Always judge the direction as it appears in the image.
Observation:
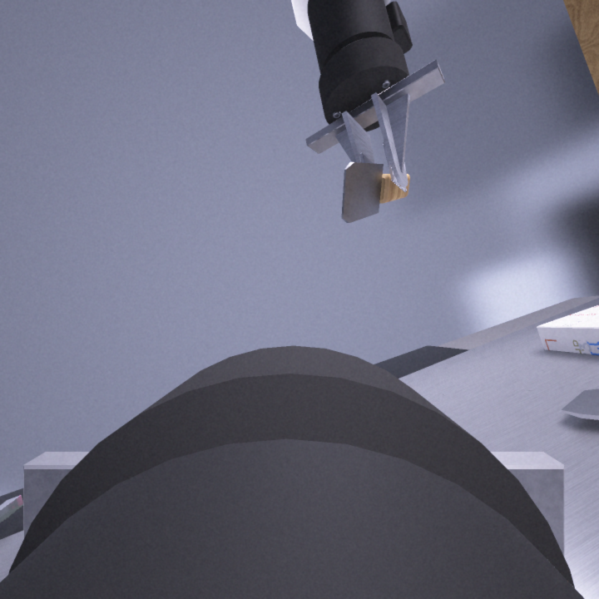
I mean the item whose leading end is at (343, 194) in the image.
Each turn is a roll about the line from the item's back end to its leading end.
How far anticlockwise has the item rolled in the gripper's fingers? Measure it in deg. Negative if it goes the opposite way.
-25.8
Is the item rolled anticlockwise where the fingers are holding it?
no
